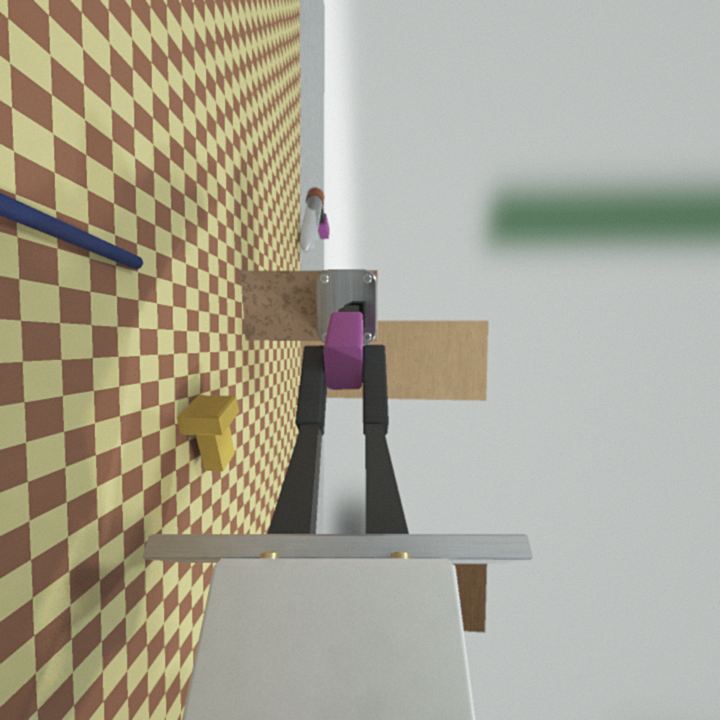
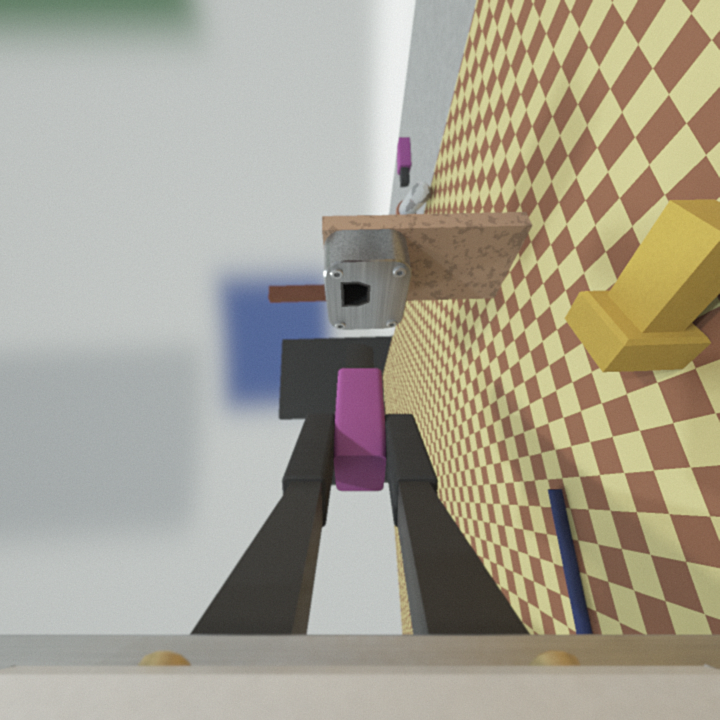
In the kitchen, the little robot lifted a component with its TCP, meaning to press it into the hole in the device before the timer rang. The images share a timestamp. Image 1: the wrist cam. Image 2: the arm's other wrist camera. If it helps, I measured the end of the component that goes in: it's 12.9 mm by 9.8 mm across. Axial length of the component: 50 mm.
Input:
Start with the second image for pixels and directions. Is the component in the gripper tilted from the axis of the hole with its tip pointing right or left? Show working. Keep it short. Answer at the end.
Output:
Tip at (360, 356)
30 mm back along its center line: (360, 417)
If it were straight, that would be at (364, 431)
The difference has a component of 3.4 px left
At about 3.02 px/mm, that's 3.4 / 3.02 = 1.1 mm
Its back end leans asin(1.1 / 30) = 2° that way, so its tip points right
Final answer: right

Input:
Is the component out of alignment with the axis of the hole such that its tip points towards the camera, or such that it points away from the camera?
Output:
away

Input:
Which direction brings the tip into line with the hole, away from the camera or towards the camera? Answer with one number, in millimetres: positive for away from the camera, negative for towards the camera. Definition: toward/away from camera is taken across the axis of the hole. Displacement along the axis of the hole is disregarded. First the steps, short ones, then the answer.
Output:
Tip at (360, 356), hole at (355, 294)
Gap along the axis ≈ 31.1 mm
Pushed straight in, it lands at (356, 295)
Its miss has a component of 1.3 px away from the camera
Scale that way ≈ 1.57 px/mm
Offset = 1.3 / 1.57 = 0.8 mm
Final answer: -0.8
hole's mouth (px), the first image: (354, 314)
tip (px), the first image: (348, 317)
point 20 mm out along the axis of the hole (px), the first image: (351, 317)
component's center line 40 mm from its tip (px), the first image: (344, 355)
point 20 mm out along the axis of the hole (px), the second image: (357, 332)
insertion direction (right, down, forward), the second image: [-0.05, -0.85, 0.52]
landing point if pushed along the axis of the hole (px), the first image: (353, 313)

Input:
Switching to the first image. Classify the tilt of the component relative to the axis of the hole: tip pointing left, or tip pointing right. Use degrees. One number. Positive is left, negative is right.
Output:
3
